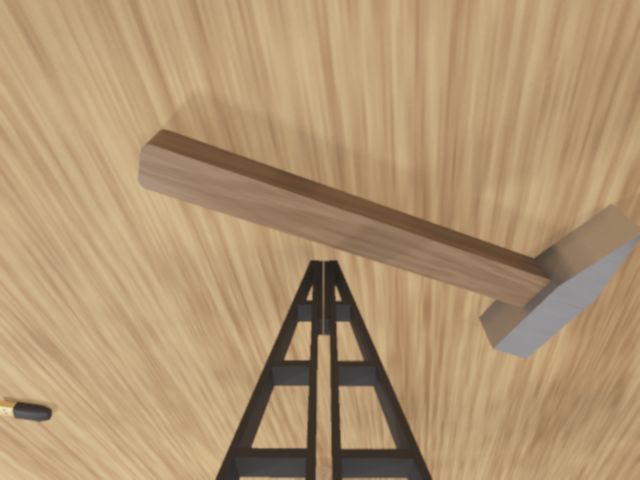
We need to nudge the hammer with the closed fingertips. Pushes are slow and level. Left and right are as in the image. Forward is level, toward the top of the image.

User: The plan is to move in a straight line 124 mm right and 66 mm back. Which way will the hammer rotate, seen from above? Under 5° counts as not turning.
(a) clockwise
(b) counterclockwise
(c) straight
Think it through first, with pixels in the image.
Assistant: The push goes from (323, 267) to (531, 353).
In the image, it goes mostly right.
The center of mass is at (523, 288). Projected to the push's height, it's at (526, 292).
The push's line passes below the center of mass.
Pushing right, below the center of mass, turns it counterclockwise.
Answer: b
